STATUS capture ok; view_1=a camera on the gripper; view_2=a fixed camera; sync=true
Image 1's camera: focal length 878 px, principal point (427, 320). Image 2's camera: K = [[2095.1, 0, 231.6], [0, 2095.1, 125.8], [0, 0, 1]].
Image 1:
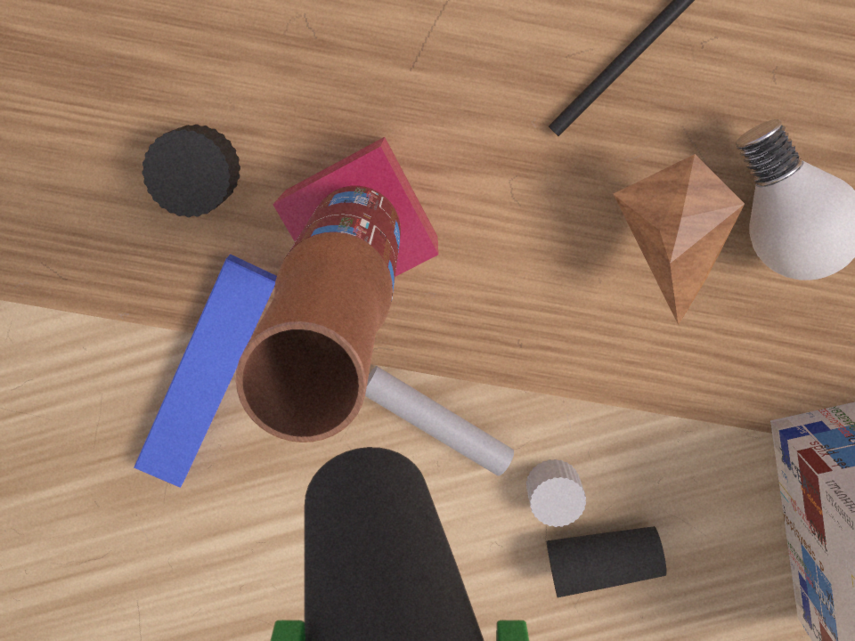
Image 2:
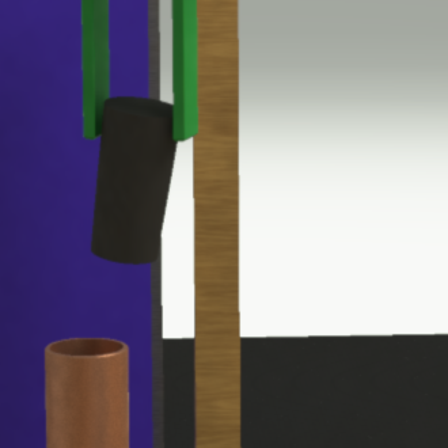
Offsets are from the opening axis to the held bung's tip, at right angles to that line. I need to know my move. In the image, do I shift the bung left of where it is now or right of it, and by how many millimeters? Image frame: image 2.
Left of it, 11.7 mm
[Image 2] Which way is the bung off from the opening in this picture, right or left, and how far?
Right, 11.7 mm
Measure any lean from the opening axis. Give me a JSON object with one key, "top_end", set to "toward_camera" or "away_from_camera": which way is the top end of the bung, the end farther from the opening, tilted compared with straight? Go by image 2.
{"top_end": "toward_camera"}
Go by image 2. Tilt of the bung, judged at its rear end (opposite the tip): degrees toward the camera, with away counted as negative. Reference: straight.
7°
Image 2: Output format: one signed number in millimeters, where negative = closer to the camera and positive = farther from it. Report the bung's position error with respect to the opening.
-11.7
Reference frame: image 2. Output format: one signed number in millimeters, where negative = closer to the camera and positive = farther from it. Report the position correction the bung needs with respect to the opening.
11.7
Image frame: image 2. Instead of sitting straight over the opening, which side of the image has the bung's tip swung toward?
Left
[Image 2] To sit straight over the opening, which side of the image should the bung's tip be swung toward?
Right
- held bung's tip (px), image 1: (366, 500)
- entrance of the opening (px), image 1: (300, 384)
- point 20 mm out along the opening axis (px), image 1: (284, 428)
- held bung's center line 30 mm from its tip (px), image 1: (390, 629)
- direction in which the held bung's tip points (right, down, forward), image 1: [-0.16, -0.38, 0.91]
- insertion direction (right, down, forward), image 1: [0.00, -0.31, 0.95]
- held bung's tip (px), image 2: (124, 253)
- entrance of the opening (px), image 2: (86, 347)
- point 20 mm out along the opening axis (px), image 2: (85, 282)
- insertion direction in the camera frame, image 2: [0.01, 0.99, 0.13]
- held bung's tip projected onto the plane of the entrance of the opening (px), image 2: (125, 355)
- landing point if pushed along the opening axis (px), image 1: (377, 420)
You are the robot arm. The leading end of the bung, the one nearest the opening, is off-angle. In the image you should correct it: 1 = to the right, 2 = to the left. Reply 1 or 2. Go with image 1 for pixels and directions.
1
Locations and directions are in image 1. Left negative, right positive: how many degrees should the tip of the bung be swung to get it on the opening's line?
10°
